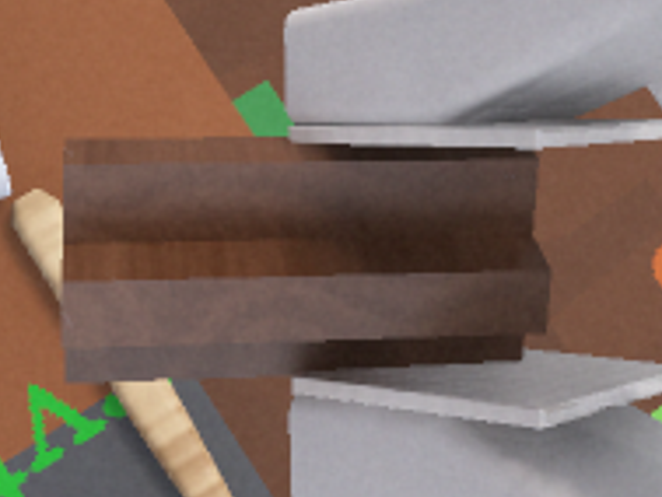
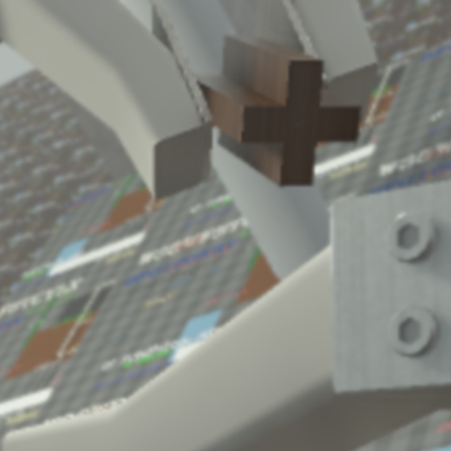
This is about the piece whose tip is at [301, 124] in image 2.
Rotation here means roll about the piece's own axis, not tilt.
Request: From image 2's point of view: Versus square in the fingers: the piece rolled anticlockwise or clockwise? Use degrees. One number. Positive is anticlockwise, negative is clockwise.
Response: -19
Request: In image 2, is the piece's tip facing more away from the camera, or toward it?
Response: toward
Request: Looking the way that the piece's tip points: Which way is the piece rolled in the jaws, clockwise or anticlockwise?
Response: anticlockwise
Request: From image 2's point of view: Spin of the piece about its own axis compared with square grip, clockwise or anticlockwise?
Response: clockwise
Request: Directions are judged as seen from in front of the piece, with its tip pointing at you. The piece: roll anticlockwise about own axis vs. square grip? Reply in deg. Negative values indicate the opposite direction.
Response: -19
